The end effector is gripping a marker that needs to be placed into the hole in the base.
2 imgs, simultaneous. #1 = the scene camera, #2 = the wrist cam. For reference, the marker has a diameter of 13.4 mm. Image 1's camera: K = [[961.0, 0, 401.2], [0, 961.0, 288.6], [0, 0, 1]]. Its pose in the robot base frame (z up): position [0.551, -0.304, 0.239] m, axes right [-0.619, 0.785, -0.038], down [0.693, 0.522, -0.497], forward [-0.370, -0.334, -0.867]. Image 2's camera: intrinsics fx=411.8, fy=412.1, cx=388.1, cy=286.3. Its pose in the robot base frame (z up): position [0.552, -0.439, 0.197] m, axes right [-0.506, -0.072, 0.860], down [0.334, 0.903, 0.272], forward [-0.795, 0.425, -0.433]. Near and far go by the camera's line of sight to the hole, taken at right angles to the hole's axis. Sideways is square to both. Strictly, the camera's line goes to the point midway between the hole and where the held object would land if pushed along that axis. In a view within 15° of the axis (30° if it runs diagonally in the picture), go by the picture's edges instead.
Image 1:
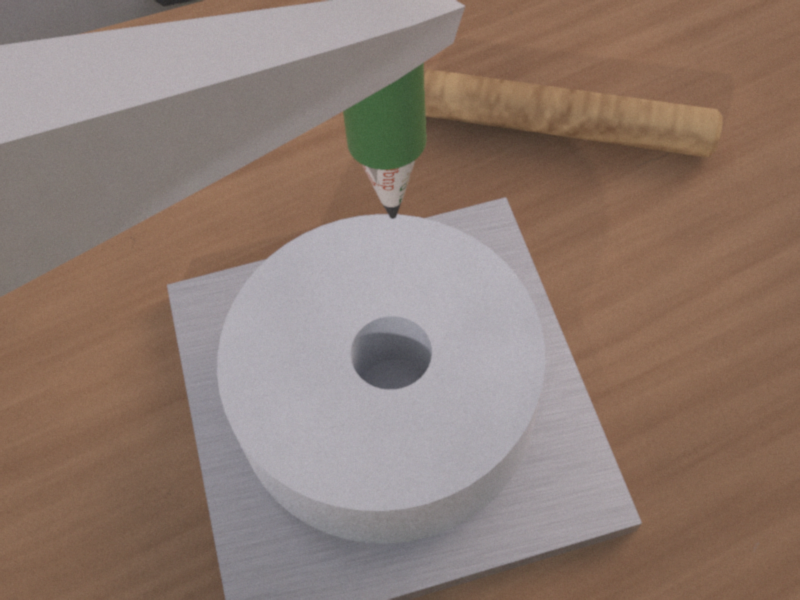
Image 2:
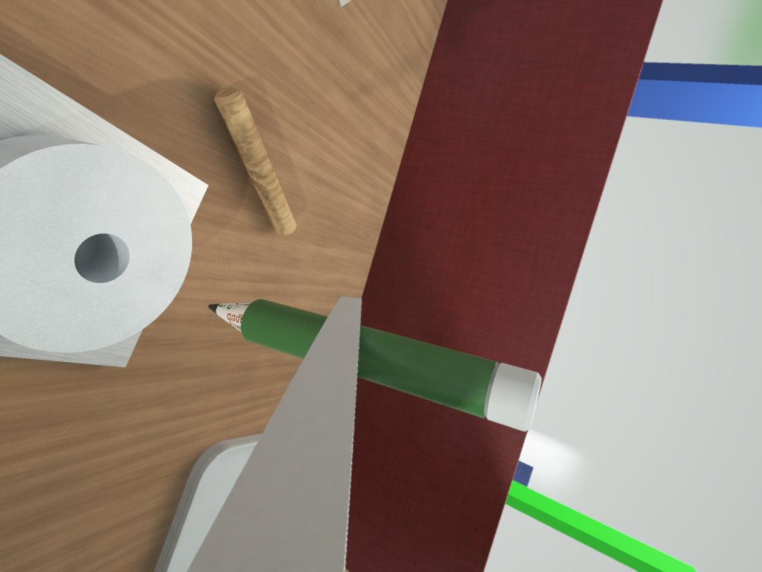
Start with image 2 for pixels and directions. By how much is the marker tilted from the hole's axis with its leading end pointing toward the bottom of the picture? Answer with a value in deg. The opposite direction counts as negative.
5
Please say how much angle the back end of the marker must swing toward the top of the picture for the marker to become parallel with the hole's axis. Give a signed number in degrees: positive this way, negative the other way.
-5
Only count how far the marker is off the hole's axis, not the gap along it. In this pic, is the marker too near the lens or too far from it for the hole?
Too far
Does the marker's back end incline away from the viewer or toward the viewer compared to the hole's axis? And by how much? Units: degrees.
0°
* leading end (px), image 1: [393, 216]
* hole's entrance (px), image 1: [391, 352]
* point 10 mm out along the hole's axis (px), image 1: [389, 332]
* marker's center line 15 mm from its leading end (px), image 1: [388, 161]
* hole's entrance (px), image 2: [103, 258]
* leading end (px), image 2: [209, 306]
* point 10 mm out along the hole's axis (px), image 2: [118, 265]
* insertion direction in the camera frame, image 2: [-0.86, -0.27, 0.43]
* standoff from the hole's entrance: 57 mm
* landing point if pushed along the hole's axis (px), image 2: [110, 262]
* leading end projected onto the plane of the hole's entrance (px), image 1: [404, 351]
